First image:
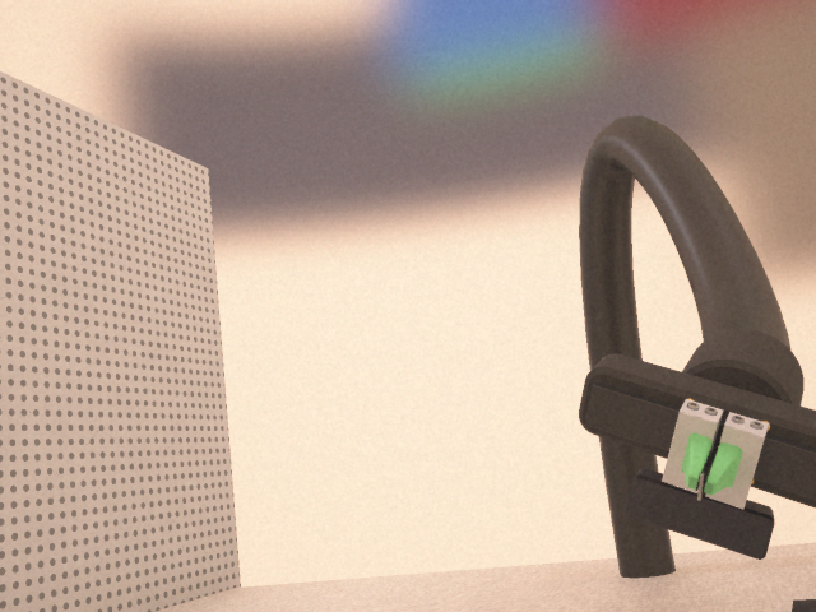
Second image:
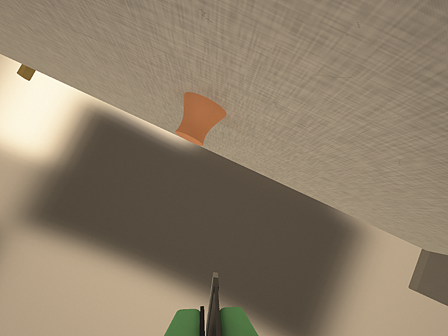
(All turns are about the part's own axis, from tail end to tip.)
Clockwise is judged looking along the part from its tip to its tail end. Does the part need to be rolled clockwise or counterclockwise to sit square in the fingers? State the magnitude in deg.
10° clockwise

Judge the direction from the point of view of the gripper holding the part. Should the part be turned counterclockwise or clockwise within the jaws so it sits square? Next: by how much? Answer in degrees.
10° counterclockwise

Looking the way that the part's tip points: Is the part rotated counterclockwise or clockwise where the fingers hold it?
clockwise

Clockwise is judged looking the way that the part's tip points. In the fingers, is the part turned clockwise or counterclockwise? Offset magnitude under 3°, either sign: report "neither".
clockwise
